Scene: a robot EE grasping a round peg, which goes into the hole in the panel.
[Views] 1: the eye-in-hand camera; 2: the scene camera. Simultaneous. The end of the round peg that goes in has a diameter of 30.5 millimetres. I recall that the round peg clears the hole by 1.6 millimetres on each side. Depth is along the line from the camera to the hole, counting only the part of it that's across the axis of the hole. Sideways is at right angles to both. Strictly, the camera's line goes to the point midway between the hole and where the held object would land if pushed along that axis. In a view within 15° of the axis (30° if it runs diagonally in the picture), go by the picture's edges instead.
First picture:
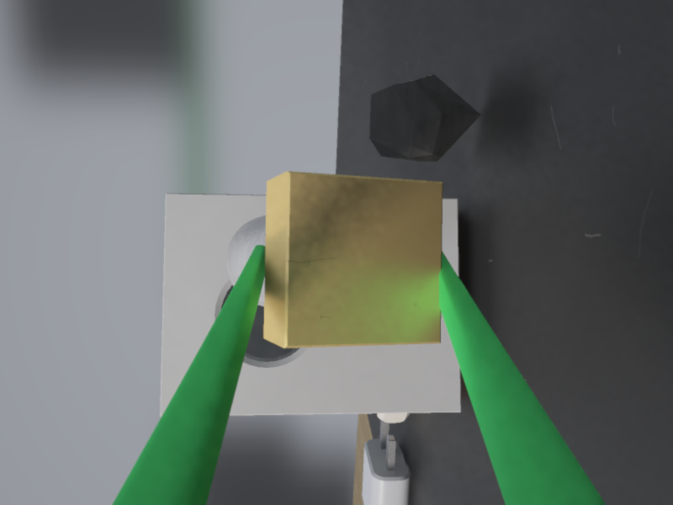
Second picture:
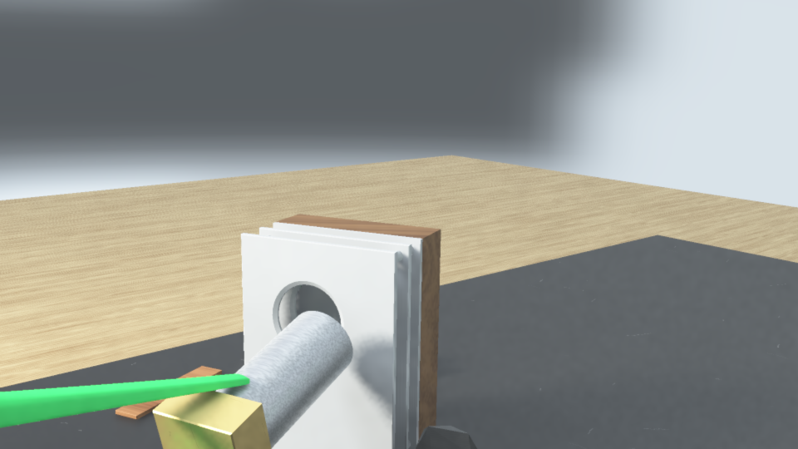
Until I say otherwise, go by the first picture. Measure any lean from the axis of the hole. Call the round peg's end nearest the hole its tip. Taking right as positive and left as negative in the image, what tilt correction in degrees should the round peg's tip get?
15°
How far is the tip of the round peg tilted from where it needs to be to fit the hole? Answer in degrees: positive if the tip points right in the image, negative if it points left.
-15°
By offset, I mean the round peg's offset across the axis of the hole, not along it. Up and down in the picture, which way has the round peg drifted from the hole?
Up
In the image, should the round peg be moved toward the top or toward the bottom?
Bottom
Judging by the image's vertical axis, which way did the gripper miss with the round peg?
Up
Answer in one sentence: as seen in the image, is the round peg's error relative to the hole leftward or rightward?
Its error is rightward.
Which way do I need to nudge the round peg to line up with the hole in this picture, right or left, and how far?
Left, 1 mm
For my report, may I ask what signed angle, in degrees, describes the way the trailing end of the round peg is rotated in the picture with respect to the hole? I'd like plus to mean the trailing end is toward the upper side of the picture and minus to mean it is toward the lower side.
-4°
